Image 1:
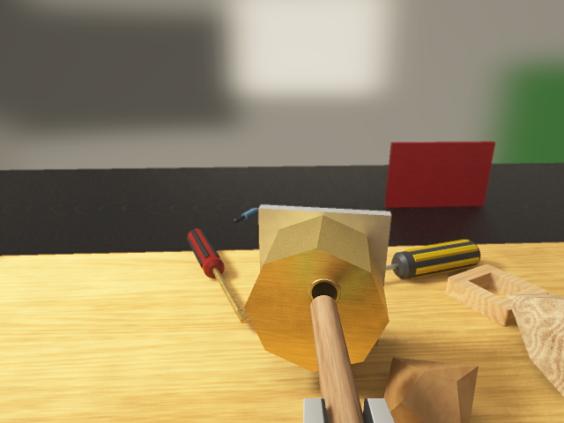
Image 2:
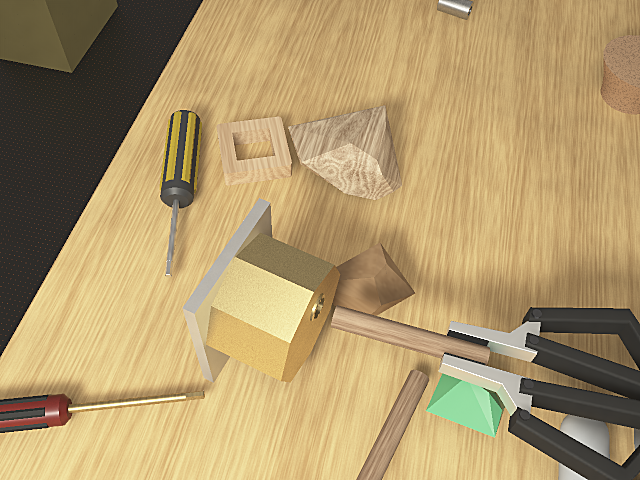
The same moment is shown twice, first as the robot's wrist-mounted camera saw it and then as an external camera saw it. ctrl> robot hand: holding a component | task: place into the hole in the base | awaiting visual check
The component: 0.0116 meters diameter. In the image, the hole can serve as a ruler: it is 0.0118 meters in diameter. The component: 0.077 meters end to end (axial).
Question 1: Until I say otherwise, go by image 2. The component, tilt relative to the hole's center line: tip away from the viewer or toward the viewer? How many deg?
4 degrees toward
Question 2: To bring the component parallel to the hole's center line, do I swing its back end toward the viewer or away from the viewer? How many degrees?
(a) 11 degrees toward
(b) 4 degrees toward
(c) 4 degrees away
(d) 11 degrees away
b
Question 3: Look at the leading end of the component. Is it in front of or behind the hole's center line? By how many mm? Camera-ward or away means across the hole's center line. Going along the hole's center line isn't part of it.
1.4 mm behind
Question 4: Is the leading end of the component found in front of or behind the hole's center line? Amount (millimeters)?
1.4 mm behind
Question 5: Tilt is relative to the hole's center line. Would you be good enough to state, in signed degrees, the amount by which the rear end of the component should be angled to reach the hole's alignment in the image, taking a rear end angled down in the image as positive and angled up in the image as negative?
+9°
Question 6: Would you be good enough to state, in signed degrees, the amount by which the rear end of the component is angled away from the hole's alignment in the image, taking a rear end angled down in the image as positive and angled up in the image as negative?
-9°
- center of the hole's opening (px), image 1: [324, 293]
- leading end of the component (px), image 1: [323, 306]
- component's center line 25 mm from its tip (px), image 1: [330, 344]
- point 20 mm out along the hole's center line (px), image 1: [321, 319]
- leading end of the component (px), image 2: [334, 316]
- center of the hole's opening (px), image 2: [319, 308]
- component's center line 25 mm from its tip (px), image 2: [382, 329]
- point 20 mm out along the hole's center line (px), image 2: [355, 324]
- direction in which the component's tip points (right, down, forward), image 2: [-0.96, -0.25, 0.15]
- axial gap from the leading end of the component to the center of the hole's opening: 8.3 mm
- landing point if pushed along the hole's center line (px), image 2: [319, 309]
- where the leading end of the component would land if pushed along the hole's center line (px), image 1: [324, 296]
